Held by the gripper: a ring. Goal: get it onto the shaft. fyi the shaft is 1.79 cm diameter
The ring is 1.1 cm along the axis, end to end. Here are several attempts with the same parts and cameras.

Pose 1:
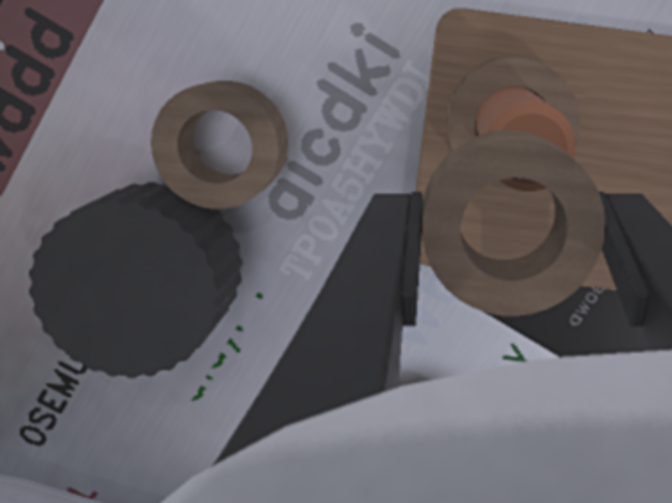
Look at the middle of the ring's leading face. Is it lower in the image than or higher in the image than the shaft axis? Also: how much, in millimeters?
11.9 mm lower

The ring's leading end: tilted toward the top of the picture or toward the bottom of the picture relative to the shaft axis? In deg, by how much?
0°
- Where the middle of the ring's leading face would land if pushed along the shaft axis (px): (504, 208)

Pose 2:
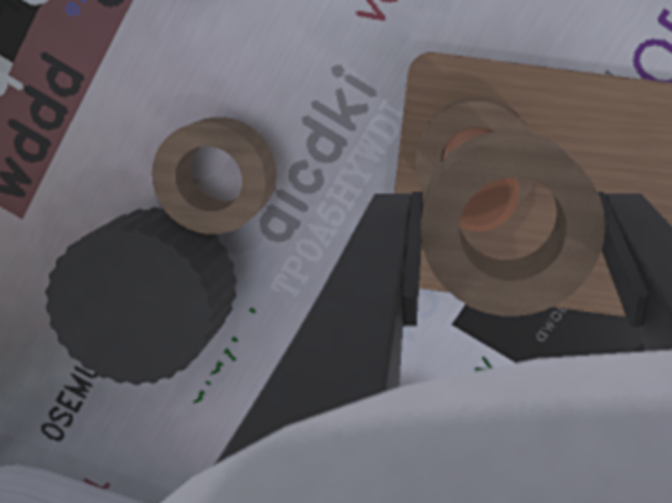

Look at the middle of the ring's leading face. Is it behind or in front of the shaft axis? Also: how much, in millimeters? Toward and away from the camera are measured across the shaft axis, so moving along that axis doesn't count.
0.1 mm in front

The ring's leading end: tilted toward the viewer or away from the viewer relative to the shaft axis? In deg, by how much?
1° away
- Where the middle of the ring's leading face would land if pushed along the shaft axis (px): (503, 191)

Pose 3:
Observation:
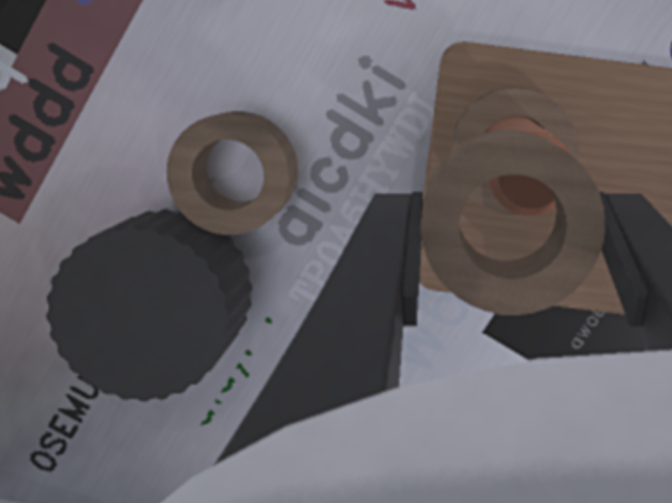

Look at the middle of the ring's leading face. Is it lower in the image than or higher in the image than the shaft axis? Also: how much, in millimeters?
5.9 mm lower

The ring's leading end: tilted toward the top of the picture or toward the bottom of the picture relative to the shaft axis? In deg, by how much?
0°
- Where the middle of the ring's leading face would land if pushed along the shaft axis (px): (503, 203)

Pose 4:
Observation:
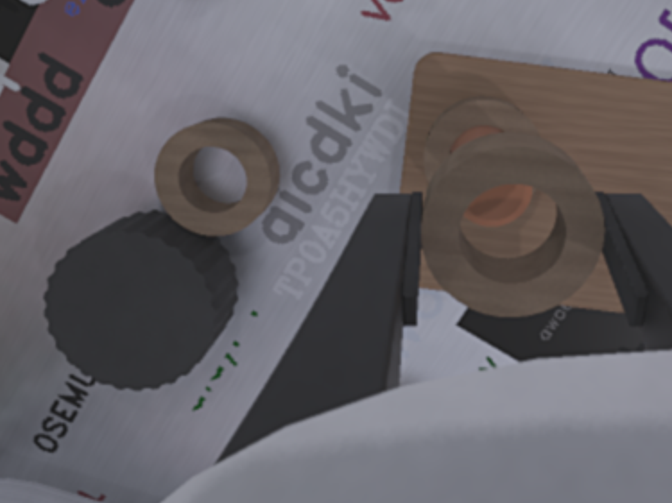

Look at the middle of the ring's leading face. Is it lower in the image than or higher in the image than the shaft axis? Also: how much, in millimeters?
0.5 mm lower

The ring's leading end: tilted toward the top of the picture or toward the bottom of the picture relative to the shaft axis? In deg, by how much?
5° up
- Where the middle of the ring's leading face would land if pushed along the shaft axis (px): (500, 191)

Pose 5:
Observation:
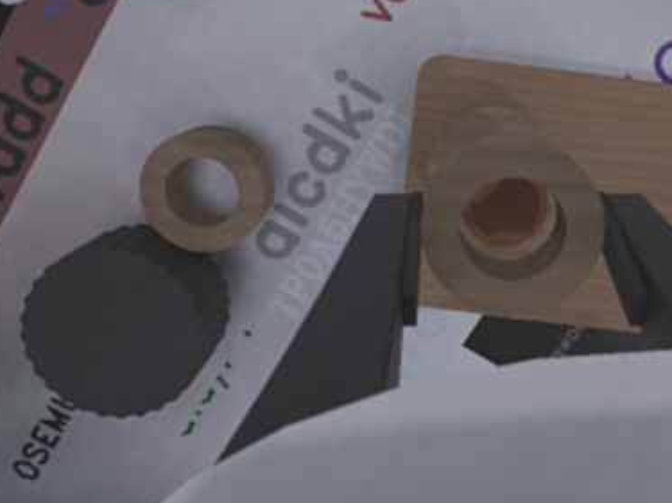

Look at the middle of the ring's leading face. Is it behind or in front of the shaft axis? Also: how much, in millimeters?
0.0 mm

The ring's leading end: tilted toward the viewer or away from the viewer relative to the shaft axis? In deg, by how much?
0°
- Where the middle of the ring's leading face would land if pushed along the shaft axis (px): (505, 206)

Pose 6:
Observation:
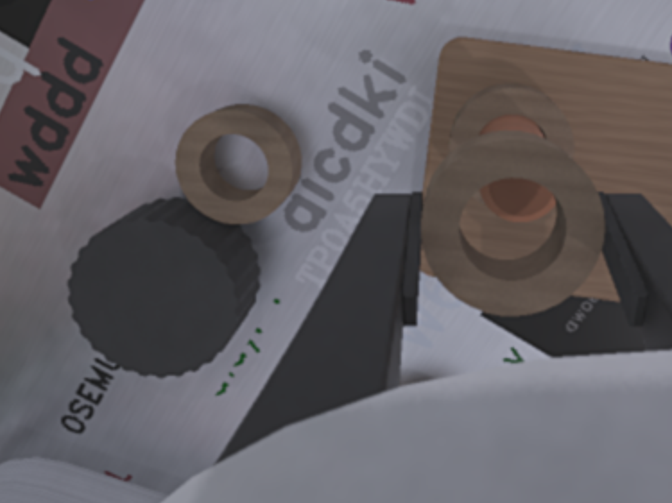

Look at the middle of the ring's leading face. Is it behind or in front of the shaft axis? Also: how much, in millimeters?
1.2 mm behind

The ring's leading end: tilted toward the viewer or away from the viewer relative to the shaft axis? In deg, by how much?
2° away
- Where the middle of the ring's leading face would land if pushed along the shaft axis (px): (503, 194)
